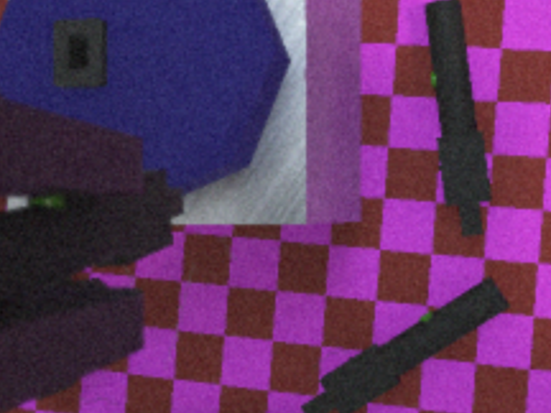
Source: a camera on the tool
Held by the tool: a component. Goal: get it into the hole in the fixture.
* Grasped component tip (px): (175, 201)
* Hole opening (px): (77, 52)
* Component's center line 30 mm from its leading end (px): (60, 238)
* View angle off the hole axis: 29.5°
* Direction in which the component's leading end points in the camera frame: [0.17, -0.13, 0.98]
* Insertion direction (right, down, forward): [0.18, 0.00, 0.98]
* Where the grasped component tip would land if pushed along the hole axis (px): (183, 201)

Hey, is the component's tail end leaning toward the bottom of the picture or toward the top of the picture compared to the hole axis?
Down

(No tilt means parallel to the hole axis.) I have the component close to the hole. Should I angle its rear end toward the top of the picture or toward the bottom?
Top

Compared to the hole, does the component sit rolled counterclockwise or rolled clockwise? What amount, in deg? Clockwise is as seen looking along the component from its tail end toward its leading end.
Counterclockwise, 3.2°

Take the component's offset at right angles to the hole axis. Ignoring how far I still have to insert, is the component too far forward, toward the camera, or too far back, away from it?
It's too far forward.

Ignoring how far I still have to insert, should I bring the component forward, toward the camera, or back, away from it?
I should bring it back.

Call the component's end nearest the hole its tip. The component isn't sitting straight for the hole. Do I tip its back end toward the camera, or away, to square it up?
Away

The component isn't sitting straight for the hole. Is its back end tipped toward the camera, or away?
Toward
